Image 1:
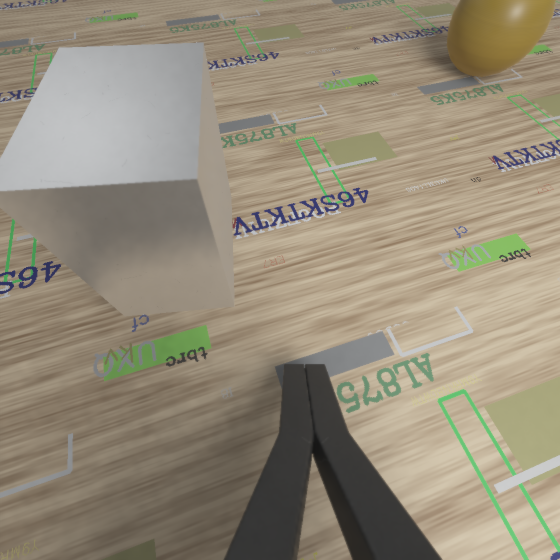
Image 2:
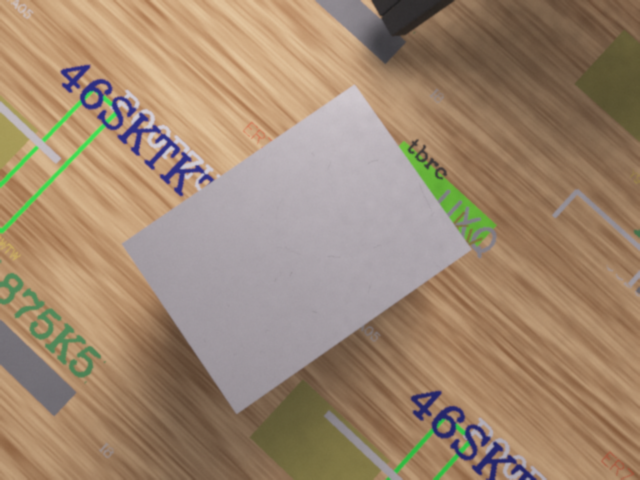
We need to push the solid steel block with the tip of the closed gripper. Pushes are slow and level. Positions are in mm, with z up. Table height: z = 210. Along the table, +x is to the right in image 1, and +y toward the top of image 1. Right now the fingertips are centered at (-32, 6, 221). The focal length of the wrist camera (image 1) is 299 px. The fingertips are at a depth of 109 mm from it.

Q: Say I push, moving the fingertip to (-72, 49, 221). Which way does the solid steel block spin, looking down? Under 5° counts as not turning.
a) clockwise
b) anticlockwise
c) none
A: c
